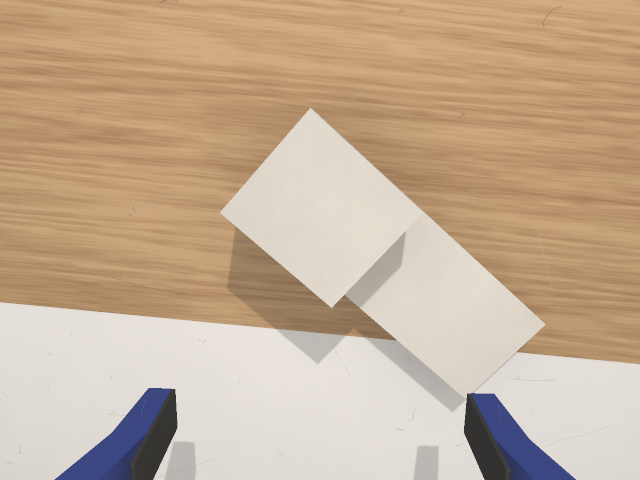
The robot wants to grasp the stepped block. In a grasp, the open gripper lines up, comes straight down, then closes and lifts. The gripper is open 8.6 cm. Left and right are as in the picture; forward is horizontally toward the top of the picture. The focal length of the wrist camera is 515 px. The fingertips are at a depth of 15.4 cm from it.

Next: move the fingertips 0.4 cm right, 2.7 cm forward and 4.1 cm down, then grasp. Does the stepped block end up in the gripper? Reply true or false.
false

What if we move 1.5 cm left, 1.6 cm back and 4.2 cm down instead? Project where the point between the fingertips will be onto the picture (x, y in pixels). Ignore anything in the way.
(282, 387)

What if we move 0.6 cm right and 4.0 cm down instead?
(337, 351)
